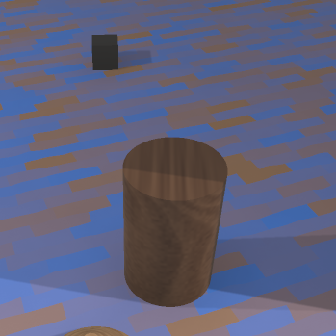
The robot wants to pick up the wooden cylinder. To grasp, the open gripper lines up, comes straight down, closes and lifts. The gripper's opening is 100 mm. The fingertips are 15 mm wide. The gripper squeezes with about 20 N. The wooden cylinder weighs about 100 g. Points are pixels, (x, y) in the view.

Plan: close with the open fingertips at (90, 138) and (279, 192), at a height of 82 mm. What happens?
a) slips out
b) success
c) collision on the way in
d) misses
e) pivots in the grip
d
